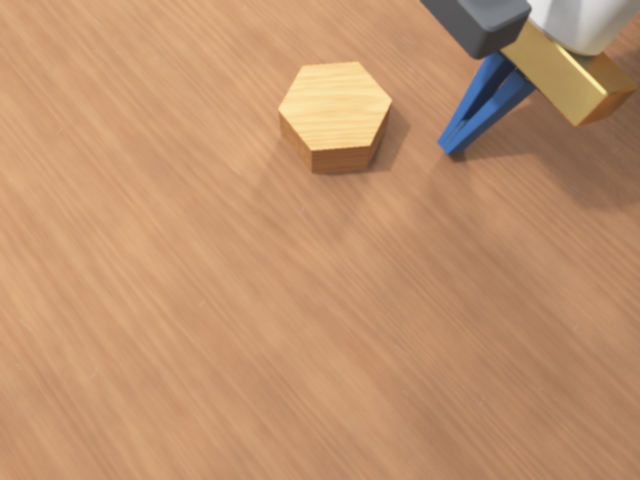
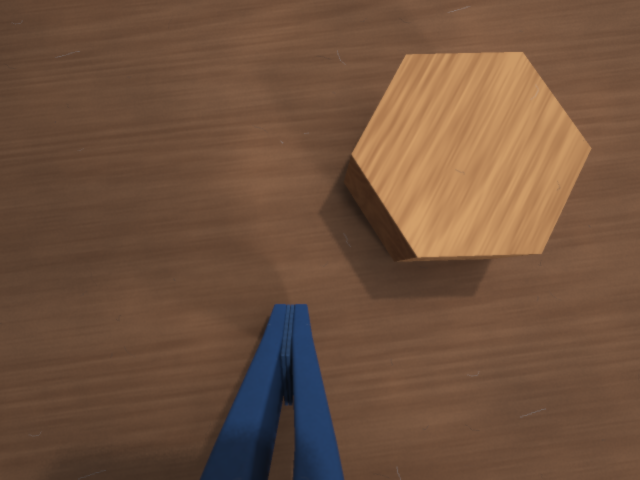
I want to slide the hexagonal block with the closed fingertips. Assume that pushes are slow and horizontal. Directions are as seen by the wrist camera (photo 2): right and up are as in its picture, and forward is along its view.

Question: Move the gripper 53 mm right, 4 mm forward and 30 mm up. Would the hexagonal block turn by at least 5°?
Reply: Yes.

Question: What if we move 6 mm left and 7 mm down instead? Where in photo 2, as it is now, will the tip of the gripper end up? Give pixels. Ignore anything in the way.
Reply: (275, 346)

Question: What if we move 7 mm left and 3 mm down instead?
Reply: (272, 335)

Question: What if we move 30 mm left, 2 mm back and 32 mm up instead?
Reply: (213, 244)
